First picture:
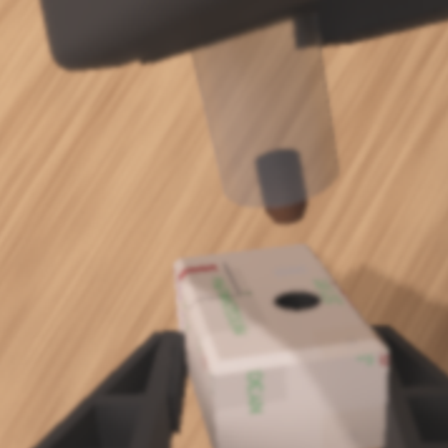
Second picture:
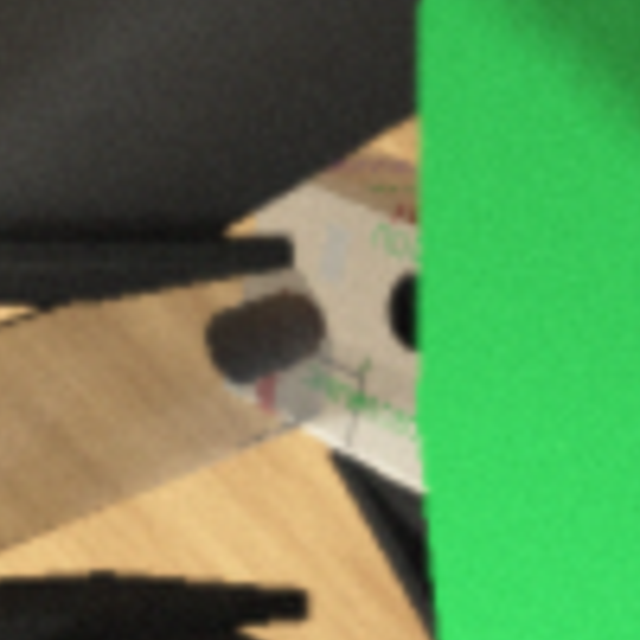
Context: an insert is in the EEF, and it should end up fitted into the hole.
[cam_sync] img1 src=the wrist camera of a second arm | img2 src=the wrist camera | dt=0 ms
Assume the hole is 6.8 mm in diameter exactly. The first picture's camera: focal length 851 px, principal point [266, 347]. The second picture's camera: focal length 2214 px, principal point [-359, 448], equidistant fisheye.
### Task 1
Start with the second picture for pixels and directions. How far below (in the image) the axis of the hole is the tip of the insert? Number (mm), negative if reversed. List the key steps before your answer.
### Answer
Tip at [305, 320], hole at [417, 311]
Gap along the axis ≈ 11.8 mm
Pushed straight in, it lands at [404, 314]
Its miss has a component of 1.5 px toward the bottom of the picture
Scale that way ≈ 12.18 px/mm
Offset = 1.5 / 12.18 = 0.1 mm
Answer: +0.1

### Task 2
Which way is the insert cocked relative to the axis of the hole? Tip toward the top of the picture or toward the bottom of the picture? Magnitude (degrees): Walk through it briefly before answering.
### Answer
Tip at [305, 320]
30 mm back along its center line: [27, 424]
If it were straight, that would be at [9, 341]
The difference has a component of 84.5 px toward the bottom of the picture
At about 14.12 px/mm, that's 84.5 / 14.12 = 6.0 mm
Its back end leans asin(6.0 / 30) = 12° that way, so its tip points toward the top of the picture
Answer: 12° up

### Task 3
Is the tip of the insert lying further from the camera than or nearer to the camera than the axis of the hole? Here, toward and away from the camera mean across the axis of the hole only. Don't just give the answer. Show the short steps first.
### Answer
The second picture: tip at [305, 320], hole at [417, 311]
The first picture: tip at [288, 217], hole at [297, 300]
Let g be the gap along the axis, d the offset away from the second picture's camera, and s the offset downward in the second picture
s ≈ 0.1 mm
In the second picture it looks 9.0 mm out along the axis: 0.67 g + 0.75 d = 9.0
In the first picture it looks 11.1 mm out along the axis: 0.9 g + 0.35 d - 0.25 s = 11.1
Solving: g = 11.8 mm, d = 1.5 mm
Answer: further

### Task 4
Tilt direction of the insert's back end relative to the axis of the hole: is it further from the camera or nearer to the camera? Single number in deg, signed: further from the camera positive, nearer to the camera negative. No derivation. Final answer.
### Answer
-1
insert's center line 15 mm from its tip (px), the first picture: [267, 110]
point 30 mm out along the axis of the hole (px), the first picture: [293, 78]
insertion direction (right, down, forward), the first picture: [0.03, 0.88, 0.48]
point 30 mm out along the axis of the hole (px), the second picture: [147, 329]
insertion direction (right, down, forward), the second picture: [0.88, -0.08, 0.47]
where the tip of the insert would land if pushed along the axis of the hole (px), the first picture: [290, 297]
